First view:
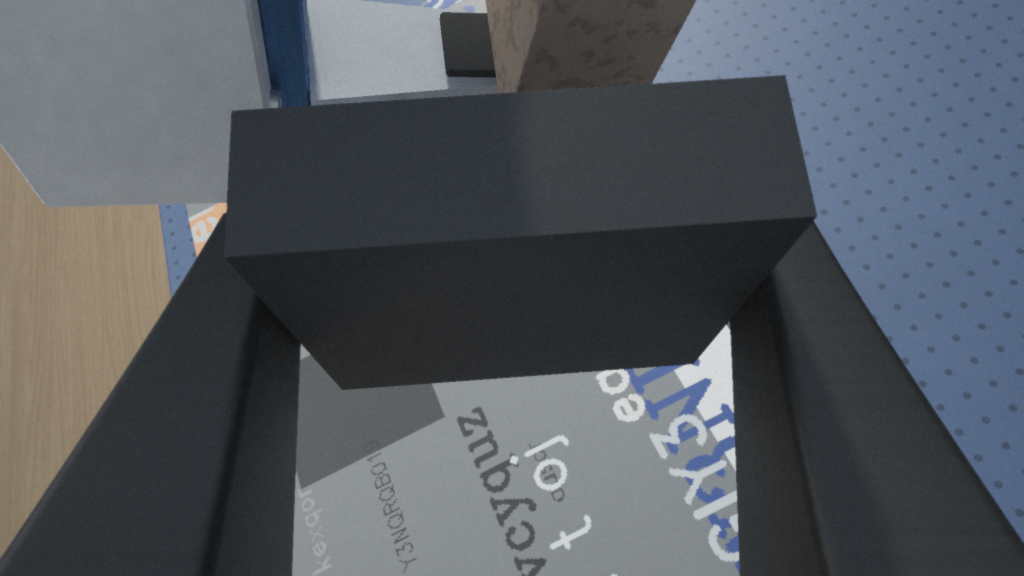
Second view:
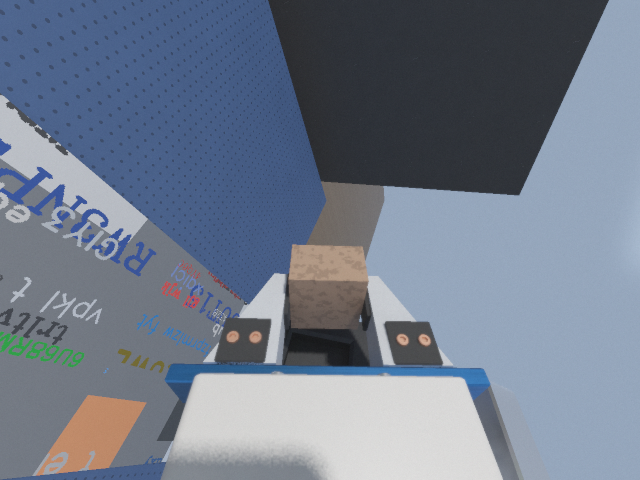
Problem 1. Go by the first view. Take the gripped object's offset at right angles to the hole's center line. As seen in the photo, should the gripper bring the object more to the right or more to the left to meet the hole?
It should bring it more to the left.

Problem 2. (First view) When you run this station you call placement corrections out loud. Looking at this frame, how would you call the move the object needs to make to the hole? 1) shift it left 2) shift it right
1

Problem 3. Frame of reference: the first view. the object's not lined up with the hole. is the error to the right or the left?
to the right

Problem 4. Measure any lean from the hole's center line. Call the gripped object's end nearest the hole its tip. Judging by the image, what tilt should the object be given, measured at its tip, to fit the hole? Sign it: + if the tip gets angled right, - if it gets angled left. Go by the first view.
-3°

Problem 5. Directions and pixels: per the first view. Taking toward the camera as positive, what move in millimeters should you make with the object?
2.0 mm

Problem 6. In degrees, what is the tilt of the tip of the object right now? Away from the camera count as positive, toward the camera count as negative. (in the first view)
-2°
